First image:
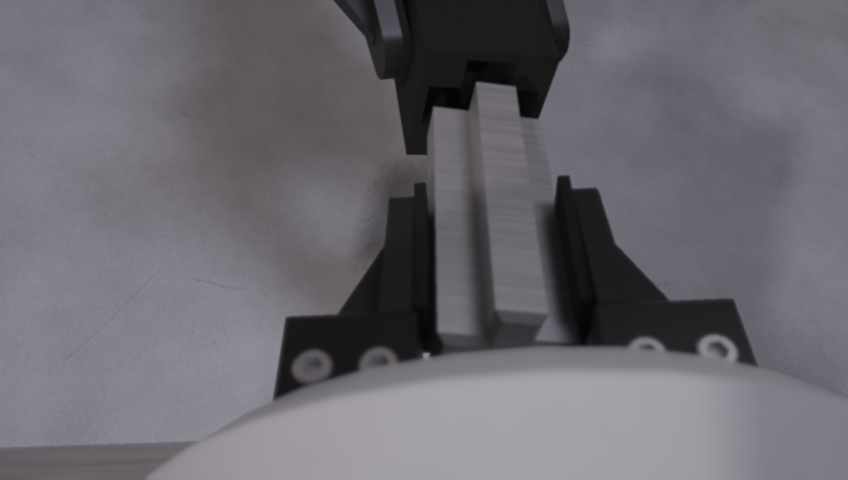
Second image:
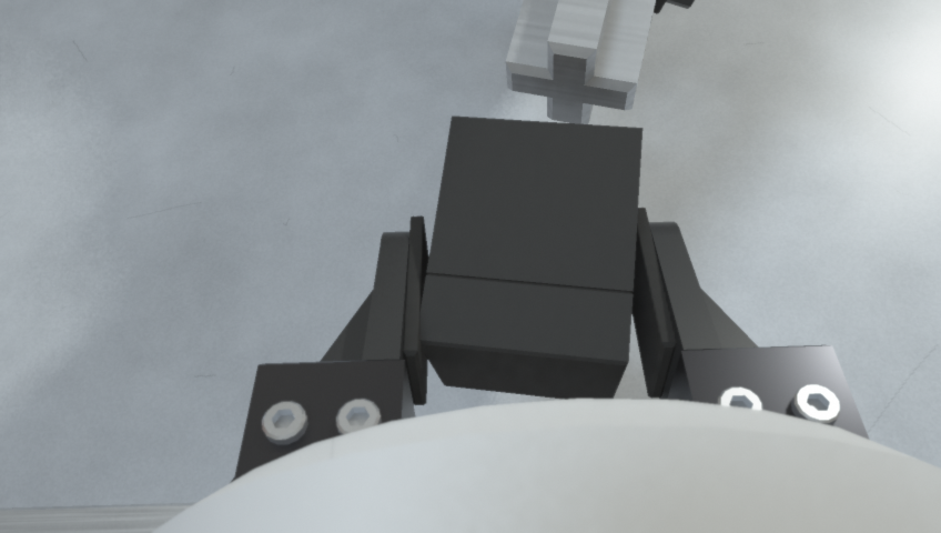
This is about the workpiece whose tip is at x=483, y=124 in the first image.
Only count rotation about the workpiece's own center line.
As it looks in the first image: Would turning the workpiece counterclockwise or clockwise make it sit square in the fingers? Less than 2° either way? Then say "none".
Counterclockwise
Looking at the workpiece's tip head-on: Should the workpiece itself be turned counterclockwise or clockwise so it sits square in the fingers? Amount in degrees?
12.6° clockwise
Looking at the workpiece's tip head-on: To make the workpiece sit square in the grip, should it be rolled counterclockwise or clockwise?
Clockwise
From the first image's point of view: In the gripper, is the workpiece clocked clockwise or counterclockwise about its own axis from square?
Clockwise
